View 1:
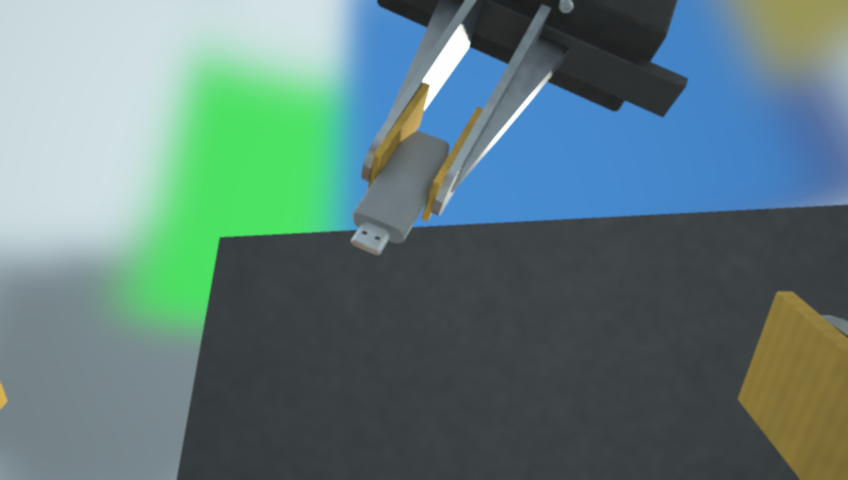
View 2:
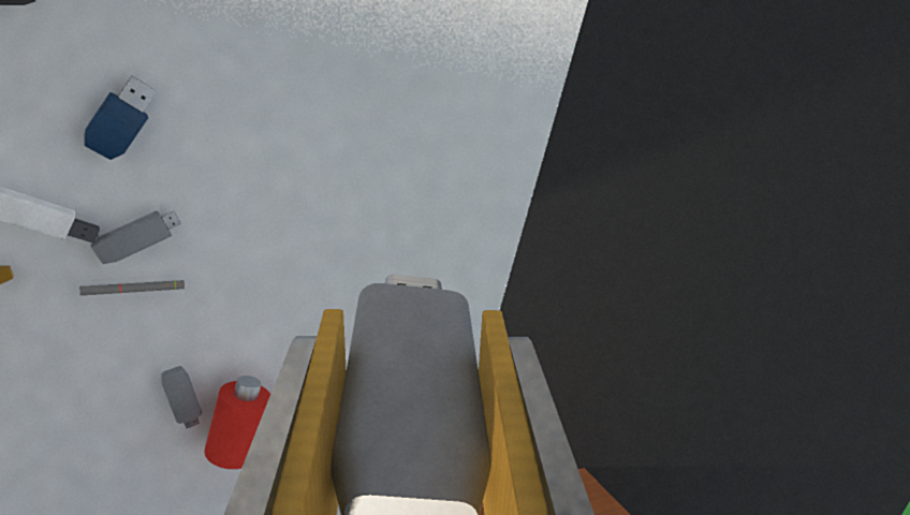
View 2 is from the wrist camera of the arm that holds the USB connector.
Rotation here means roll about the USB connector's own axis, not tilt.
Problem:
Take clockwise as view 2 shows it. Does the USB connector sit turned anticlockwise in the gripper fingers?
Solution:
No

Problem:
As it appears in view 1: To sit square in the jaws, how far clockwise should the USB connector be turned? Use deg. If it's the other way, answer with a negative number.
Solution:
6

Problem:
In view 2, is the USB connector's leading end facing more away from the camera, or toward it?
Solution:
Away

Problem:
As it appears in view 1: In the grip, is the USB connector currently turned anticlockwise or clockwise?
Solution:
Anticlockwise

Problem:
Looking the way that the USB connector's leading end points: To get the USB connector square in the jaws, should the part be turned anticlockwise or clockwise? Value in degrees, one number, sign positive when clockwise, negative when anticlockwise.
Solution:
-6
